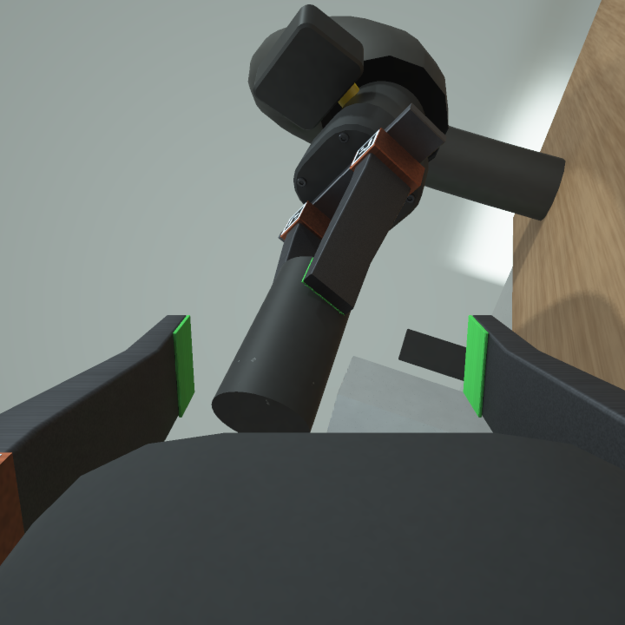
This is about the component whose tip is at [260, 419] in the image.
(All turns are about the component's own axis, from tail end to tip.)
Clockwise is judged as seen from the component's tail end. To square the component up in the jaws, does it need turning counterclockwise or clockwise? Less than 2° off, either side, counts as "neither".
counterclockwise
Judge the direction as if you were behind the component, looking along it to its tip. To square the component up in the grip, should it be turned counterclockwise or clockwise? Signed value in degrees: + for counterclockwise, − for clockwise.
30.9
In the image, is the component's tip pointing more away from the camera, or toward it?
toward
